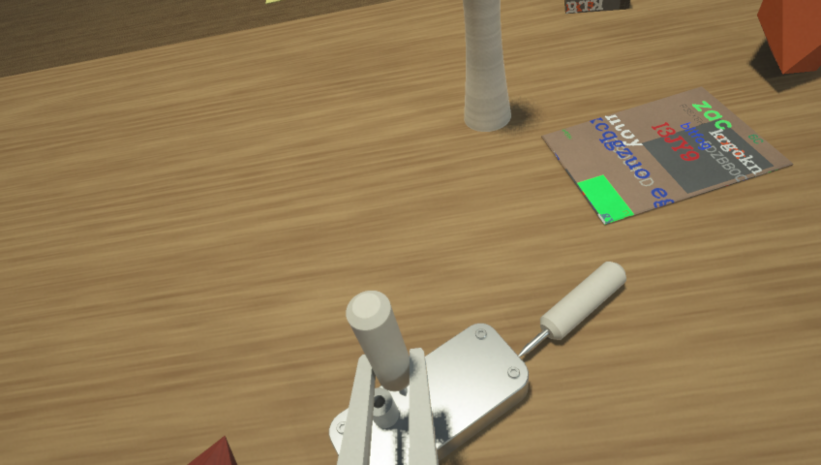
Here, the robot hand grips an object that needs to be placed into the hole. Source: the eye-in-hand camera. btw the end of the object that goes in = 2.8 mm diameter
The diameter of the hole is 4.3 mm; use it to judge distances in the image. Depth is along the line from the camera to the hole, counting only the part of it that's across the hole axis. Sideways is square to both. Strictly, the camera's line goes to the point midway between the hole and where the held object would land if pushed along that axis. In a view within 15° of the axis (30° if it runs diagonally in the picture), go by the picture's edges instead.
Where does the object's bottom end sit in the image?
(405, 396)
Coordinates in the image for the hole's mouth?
(378, 401)
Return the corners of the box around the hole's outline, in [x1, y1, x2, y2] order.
[372, 395, 385, 408]
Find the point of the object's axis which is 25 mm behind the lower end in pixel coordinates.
(390, 361)
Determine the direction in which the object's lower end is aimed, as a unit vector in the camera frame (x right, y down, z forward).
[0.16, 0.63, 0.76]
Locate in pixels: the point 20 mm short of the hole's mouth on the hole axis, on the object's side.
(364, 375)
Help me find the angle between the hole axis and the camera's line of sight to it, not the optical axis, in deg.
24
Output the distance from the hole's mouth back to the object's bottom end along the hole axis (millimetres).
2.1
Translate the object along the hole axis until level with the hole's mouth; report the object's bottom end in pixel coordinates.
(406, 398)
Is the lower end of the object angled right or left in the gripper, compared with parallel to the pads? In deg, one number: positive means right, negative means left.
0
